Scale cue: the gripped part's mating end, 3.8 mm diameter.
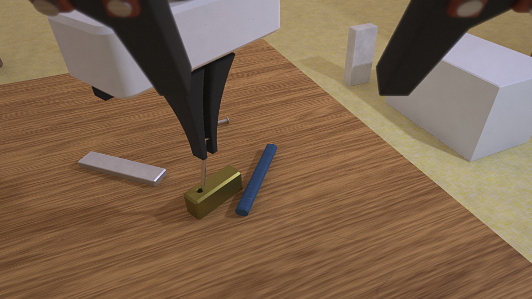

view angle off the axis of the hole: 48 degrees
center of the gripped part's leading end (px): (202, 190)

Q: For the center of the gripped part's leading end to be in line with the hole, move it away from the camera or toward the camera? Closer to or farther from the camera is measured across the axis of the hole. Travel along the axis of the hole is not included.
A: away

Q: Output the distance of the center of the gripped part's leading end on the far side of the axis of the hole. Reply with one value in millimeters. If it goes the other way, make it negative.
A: -2.0
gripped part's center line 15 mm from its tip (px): (203, 173)
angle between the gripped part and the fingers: 13 degrees

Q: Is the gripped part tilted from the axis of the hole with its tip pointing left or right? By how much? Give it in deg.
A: 10 degrees left

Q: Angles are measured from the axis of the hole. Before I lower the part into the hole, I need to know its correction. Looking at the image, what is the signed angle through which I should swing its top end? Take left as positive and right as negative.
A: 10°
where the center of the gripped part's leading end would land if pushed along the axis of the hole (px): (202, 191)
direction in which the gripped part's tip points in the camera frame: [-0.11, 0.88, 0.45]

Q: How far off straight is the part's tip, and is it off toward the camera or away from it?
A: 7°, toward the camera

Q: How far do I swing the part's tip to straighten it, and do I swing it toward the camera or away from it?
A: 7°, away from the camera
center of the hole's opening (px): (199, 190)
